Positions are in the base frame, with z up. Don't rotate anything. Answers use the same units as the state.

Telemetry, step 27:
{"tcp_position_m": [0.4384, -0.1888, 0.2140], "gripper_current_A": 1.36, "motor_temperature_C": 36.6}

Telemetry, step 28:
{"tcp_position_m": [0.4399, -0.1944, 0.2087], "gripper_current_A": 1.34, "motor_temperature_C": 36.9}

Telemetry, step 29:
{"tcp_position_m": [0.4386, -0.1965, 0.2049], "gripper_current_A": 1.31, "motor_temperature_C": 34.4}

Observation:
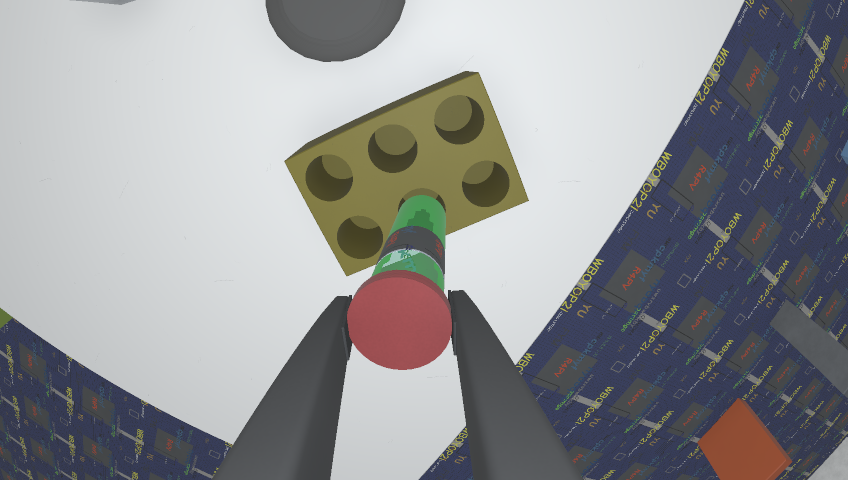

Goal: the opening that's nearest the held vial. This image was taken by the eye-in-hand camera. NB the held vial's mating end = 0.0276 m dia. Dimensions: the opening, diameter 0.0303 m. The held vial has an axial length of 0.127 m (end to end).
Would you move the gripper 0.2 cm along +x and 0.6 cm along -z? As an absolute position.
[0.4406, -0.1965, 0.1989]
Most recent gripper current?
1.31 A
